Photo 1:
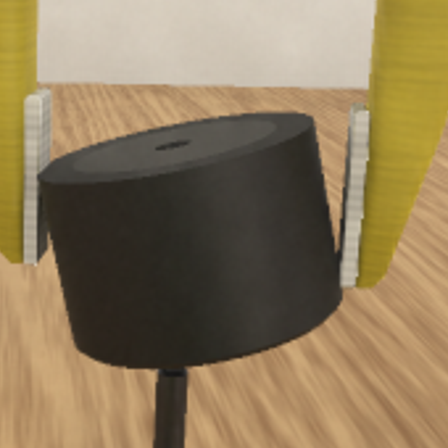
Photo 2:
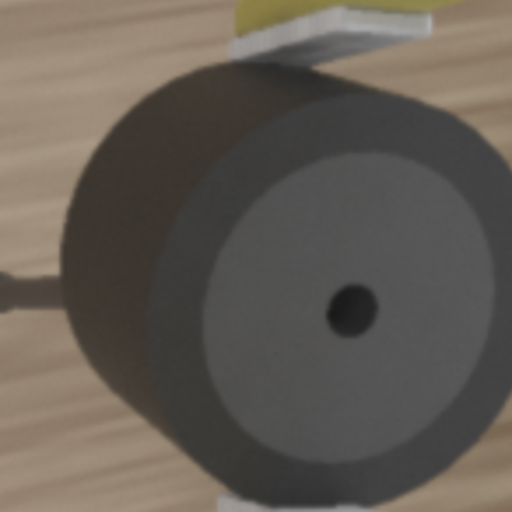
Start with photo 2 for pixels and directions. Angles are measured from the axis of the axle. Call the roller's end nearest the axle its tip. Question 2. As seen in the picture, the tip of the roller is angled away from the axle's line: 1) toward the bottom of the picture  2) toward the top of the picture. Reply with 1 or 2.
2
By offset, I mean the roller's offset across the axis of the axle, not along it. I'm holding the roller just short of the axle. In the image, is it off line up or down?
up
